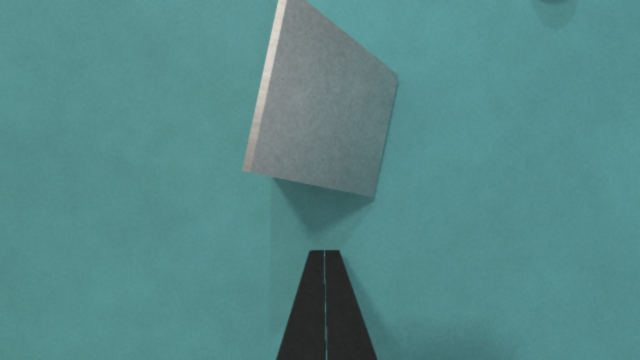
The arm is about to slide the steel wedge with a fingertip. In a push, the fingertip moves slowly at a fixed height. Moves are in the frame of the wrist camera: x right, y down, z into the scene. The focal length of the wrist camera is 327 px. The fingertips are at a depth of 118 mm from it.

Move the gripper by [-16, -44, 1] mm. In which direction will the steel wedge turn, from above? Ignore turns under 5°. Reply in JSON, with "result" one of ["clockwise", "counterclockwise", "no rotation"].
{"result": "clockwise"}

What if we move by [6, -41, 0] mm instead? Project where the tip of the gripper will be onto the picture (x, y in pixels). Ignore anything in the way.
[339, 143]
